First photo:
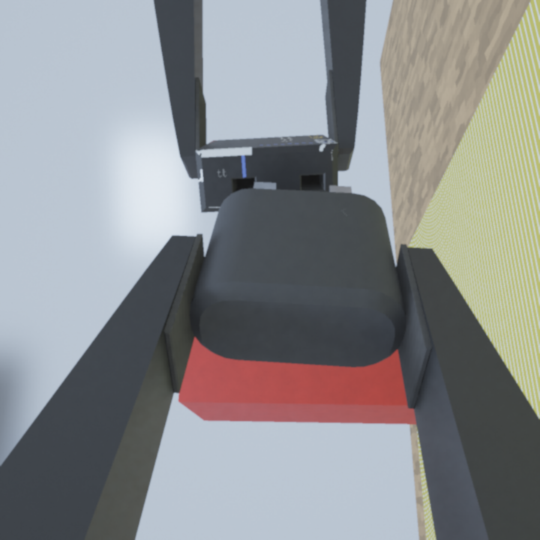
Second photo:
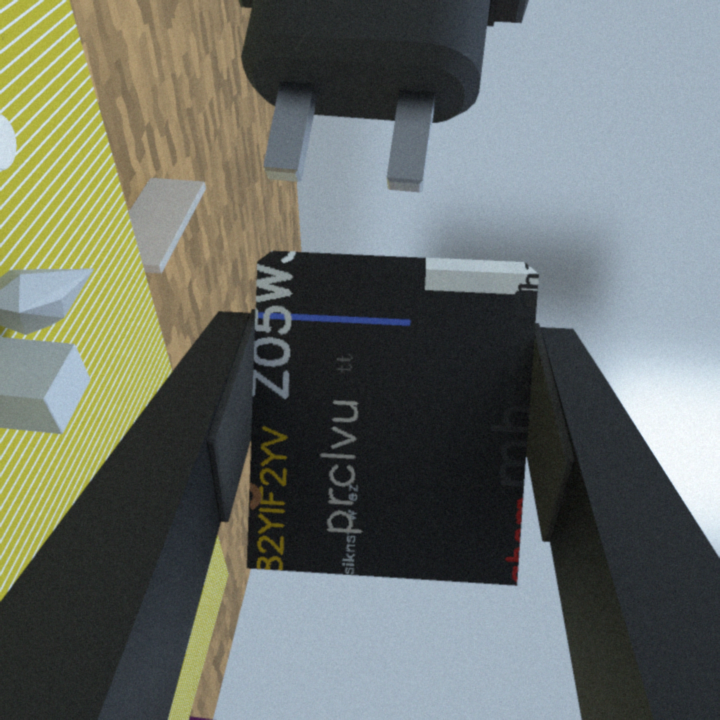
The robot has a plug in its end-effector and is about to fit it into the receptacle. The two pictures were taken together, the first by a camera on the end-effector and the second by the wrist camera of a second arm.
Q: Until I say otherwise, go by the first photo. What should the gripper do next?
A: Swing the plug's tail end 4° right and 19° up in the image, pivoting on its tip. Turn it 5° counterclockwise, as seen from its tail end. Shift the plug 7.0 mm left. Then guide it straight in.
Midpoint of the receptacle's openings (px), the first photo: (278, 184)
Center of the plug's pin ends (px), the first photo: (302, 189)
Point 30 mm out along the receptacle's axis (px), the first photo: (279, 201)
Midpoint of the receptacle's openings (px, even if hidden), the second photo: (378, 258)
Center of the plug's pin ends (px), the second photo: (342, 181)
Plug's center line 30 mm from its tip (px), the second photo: (366, 37)
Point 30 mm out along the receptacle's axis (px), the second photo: (387, 85)
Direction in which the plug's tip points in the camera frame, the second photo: [-0.14, 0.96, -0.24]
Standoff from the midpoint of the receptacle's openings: 13.2 mm
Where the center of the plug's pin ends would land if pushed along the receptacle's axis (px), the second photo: (339, 257)
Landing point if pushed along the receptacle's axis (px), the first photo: (300, 183)
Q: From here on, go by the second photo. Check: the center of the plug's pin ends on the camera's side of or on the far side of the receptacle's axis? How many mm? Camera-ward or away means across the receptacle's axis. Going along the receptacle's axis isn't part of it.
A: Far side, 0.2 mm
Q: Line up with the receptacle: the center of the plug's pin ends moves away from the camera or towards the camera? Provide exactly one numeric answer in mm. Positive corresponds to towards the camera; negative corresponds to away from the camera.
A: 0.2
